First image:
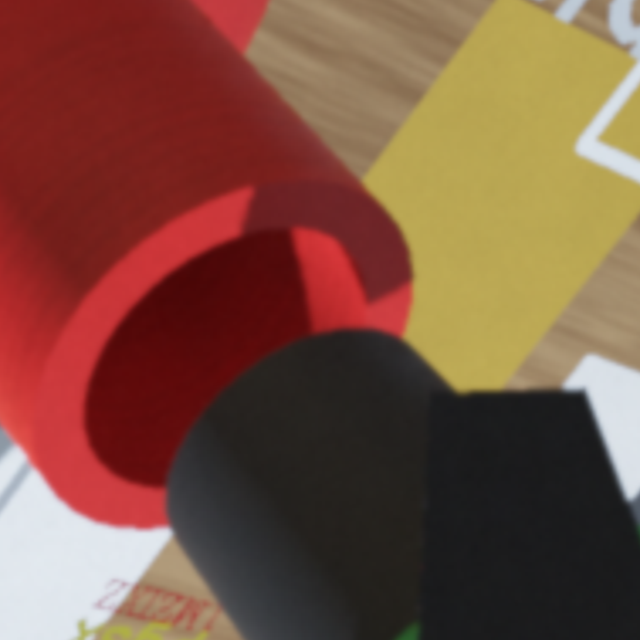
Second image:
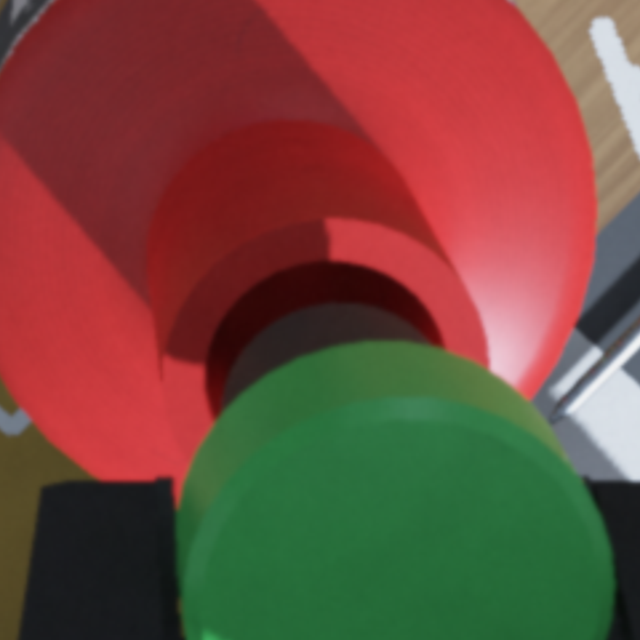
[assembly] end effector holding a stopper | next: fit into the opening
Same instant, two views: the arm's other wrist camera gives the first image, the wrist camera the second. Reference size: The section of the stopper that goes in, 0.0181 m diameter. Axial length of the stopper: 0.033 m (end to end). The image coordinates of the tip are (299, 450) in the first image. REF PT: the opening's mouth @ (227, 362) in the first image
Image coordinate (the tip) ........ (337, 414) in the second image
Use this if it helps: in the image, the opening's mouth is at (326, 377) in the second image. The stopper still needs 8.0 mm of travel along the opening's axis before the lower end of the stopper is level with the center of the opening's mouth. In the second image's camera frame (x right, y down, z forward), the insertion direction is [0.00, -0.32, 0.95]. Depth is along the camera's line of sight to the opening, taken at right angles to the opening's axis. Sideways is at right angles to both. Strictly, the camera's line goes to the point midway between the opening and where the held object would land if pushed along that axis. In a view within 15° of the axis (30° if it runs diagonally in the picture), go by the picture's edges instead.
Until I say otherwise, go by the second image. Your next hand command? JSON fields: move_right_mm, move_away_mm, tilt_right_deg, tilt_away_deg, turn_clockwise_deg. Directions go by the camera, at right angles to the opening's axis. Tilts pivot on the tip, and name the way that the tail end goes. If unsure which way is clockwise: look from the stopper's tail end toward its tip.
{"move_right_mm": 0.1, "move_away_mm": 0.0, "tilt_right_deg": 0, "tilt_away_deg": 0, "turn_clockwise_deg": 0}
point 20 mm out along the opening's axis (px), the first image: (417, 593)
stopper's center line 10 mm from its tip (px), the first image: (396, 568)
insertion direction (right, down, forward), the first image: [-0.46, -0.62, 0.63]
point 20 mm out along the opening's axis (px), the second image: (358, 474)
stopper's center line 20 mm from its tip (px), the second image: (372, 521)
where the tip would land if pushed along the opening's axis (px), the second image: (325, 378)
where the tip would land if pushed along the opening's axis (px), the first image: (226, 361)
